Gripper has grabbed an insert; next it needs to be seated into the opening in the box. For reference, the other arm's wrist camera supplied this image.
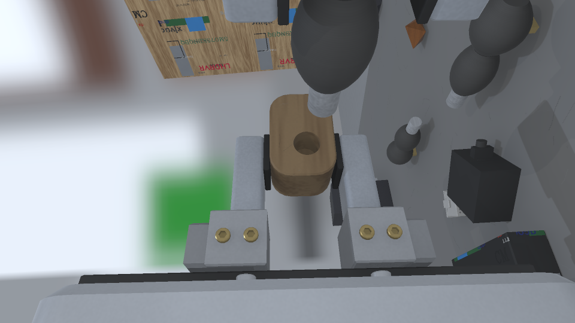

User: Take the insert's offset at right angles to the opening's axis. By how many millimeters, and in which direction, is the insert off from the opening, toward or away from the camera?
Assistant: 4 mm away from the camera
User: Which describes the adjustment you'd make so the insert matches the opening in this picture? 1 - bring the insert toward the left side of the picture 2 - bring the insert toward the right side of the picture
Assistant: 1
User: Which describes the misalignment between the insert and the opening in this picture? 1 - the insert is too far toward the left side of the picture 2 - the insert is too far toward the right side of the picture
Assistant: 2
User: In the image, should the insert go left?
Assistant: Yes
